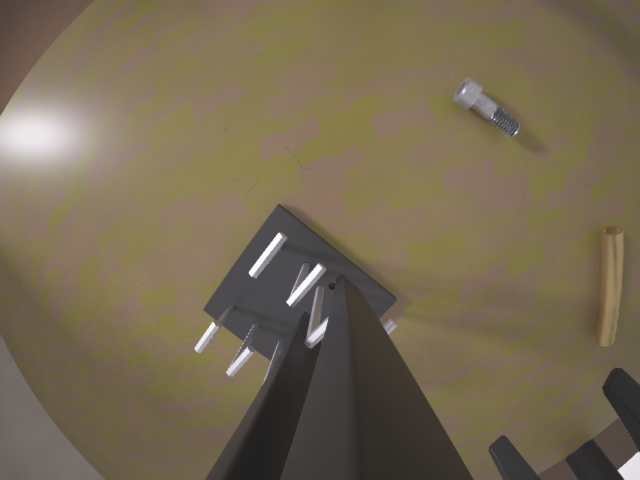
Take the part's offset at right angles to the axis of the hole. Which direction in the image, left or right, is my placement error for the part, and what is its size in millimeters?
Left, 7 mm
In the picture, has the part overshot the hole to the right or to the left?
It has overshot to the left.
